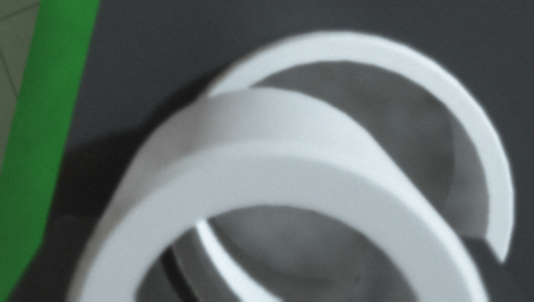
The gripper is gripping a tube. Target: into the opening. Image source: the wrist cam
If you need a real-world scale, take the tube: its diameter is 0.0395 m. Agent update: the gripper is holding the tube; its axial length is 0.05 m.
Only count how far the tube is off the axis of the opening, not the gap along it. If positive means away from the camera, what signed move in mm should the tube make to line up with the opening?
-1 mm
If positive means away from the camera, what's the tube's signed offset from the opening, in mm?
+1 mm
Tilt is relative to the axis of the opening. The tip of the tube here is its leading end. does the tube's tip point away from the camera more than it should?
yes
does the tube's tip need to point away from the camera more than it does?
no
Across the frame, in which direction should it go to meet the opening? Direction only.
right
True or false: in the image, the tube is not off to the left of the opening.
False
